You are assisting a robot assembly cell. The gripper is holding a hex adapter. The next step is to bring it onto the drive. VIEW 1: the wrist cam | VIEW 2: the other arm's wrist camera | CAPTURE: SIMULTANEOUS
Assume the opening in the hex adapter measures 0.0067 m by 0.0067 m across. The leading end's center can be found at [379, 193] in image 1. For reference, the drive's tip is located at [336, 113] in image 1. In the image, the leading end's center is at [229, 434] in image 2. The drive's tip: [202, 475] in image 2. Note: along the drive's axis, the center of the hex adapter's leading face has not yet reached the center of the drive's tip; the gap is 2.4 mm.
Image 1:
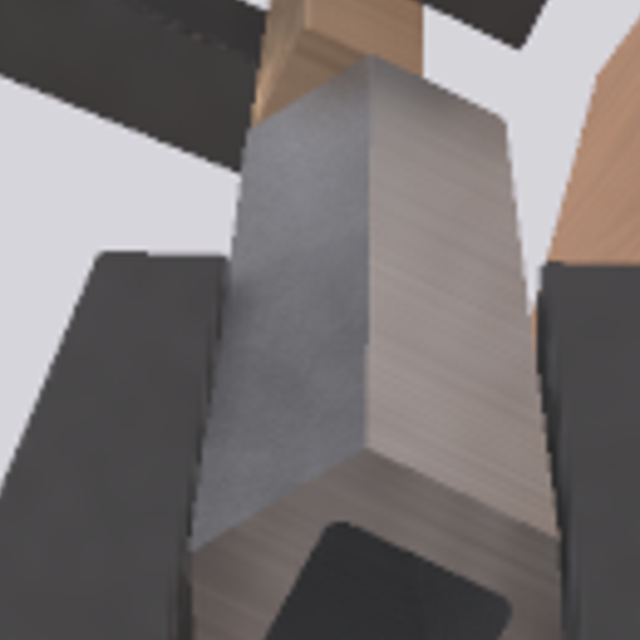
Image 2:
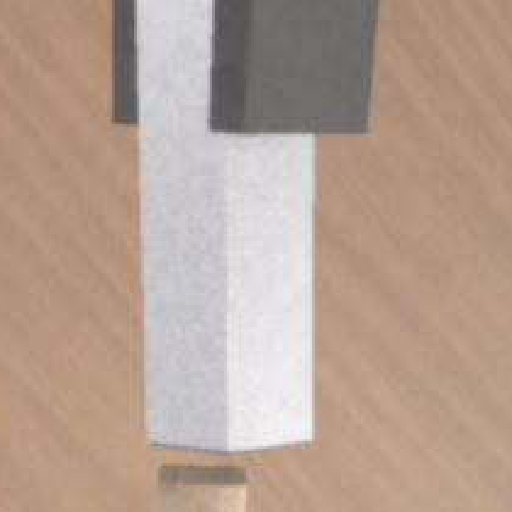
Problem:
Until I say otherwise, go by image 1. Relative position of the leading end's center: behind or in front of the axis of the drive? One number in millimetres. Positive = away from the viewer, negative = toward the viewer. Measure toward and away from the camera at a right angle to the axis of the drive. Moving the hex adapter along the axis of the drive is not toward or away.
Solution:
+3.0
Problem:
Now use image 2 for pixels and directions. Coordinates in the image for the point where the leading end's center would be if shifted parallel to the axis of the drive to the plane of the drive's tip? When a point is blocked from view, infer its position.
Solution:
[228, 466]
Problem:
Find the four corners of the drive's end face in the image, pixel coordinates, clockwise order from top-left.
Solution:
[160, 463], [244, 466], [246, 486], [157, 483]
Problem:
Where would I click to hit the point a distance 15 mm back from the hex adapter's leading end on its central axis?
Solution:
[227, 231]
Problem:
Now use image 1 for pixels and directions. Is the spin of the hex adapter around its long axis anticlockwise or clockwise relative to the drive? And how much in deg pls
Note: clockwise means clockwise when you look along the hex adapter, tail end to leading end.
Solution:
1° clockwise
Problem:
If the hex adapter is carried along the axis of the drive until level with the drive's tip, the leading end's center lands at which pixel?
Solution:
[380, 175]
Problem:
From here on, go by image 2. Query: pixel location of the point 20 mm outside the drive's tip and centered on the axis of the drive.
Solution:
[212, 197]
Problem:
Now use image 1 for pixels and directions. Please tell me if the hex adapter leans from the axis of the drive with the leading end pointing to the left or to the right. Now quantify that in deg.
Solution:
0°
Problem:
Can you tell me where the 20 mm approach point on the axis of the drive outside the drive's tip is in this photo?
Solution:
[325, 269]
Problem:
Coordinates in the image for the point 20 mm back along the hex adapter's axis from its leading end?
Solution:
[379, 339]
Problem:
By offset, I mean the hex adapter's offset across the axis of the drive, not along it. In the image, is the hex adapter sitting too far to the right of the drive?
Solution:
Yes
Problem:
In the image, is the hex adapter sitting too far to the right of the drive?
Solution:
Yes
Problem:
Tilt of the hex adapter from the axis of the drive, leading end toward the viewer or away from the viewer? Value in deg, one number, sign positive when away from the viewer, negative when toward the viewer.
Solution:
+3
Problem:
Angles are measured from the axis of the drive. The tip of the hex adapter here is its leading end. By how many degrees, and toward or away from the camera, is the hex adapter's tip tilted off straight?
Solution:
3 degrees, away from the camera.
